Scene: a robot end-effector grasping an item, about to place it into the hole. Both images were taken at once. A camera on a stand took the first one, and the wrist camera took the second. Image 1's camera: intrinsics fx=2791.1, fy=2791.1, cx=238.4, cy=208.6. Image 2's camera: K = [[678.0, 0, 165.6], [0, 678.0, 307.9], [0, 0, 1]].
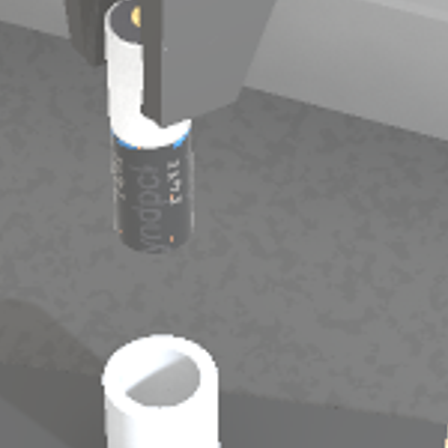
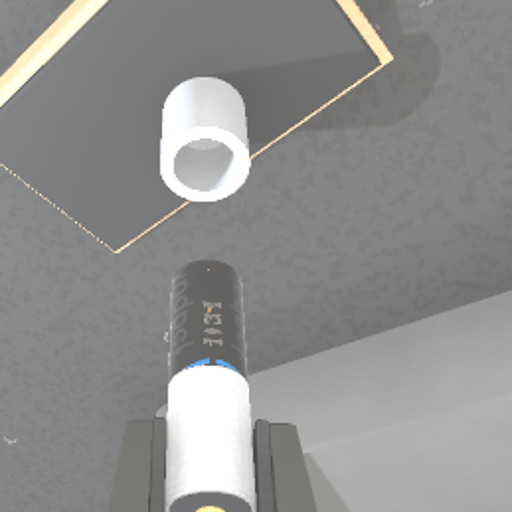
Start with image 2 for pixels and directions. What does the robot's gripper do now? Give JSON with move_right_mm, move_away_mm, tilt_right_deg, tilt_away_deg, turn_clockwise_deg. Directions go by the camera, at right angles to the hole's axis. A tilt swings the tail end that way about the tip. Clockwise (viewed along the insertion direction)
{"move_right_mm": 0.0, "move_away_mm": 0.0, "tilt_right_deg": 0, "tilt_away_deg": 0, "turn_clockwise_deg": 0}
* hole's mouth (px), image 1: (160, 377)
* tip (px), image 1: (154, 227)
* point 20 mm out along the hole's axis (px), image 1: (157, 306)
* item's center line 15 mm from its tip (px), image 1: (152, 167)
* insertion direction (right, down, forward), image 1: [0.01, 0.71, 0.70]
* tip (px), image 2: (206, 284)
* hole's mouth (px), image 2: (204, 166)
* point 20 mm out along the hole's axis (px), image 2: (205, 218)
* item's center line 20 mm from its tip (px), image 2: (207, 360)
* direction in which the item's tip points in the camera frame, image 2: [0.03, -0.73, 0.68]
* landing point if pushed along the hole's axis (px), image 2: (204, 166)
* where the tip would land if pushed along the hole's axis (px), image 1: (160, 377)
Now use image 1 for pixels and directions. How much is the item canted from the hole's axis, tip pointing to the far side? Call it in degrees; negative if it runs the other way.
0
